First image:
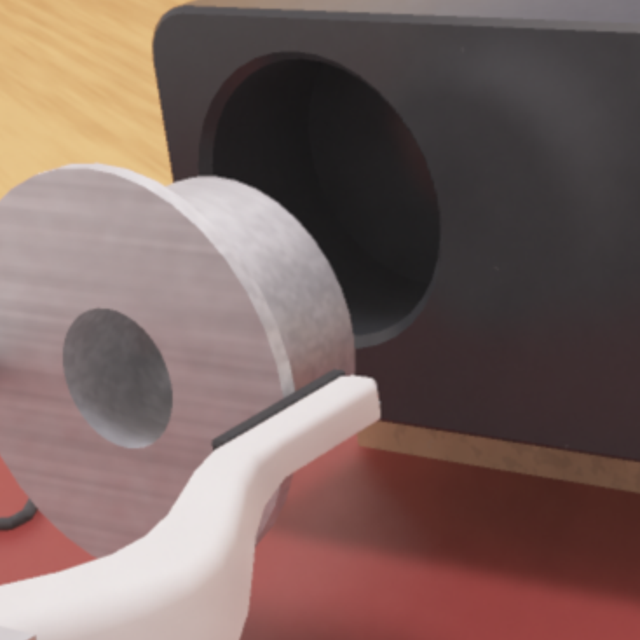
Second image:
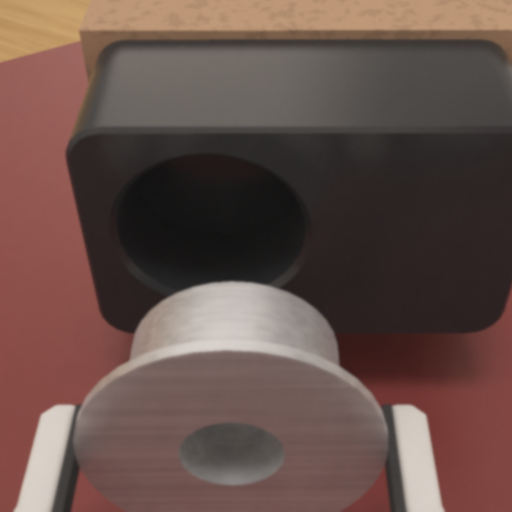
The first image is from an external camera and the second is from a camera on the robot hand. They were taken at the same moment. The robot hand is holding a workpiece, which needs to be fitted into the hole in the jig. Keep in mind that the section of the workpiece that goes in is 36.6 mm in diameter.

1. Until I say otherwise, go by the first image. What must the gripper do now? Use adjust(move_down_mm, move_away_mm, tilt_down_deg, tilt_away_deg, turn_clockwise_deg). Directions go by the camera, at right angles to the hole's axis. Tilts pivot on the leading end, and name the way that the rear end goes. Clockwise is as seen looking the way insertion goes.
adjust(-9.0, 1.7, 2, 1, 0)
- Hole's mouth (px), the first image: (316, 202)
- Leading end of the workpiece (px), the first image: (234, 324)
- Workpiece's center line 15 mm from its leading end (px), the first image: (149, 363)
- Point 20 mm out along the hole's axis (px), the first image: (213, 251)
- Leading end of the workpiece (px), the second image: (235, 356)
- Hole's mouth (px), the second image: (211, 235)
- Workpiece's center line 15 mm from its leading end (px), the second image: (232, 426)
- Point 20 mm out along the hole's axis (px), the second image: (204, 311)
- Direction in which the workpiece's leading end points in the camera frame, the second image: [-0.01, -0.64, 0.77]
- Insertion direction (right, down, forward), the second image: [0.00, -0.67, 0.75]
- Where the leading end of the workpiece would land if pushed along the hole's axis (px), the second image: (239, 263)
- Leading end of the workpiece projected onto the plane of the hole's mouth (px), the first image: (356, 261)
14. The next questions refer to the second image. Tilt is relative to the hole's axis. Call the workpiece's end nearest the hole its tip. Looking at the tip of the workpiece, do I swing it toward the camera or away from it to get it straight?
Toward
